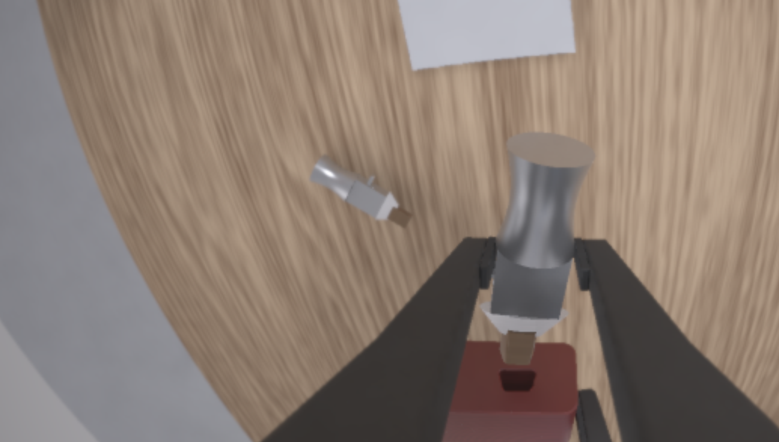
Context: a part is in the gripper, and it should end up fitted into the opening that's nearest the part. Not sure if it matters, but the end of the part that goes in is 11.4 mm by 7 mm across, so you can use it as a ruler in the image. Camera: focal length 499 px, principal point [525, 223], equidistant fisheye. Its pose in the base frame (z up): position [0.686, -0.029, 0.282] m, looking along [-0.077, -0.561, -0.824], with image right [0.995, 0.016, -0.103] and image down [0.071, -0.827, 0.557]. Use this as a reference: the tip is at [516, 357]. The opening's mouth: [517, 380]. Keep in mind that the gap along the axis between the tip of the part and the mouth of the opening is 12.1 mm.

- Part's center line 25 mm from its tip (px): [526, 300]
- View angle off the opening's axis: 27°
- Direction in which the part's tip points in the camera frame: [-0.13, 0.84, 0.52]
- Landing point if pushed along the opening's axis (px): [517, 374]

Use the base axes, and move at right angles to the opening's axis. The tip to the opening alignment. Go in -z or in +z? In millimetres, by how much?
+z, 2.3 mm

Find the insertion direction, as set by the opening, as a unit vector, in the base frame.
[0.00, -0.98, -0.19]

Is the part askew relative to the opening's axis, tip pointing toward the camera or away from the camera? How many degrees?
Toward, 13°

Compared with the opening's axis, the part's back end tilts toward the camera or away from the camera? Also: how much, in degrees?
Away, 13°

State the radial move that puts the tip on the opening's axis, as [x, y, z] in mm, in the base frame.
[0.3, -0.4, 2.3]

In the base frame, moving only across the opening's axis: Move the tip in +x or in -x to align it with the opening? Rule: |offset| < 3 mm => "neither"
neither

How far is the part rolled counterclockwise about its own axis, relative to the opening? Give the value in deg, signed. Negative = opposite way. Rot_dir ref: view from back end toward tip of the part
2

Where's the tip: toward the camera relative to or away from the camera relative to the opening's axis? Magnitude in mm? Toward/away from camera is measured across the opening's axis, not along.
Away, 2.3 mm

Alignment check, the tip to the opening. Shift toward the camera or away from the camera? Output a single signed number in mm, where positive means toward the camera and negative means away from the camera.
2.3

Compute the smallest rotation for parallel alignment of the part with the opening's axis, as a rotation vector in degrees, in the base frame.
[14, -1, 6]

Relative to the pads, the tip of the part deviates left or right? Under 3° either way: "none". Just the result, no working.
Left
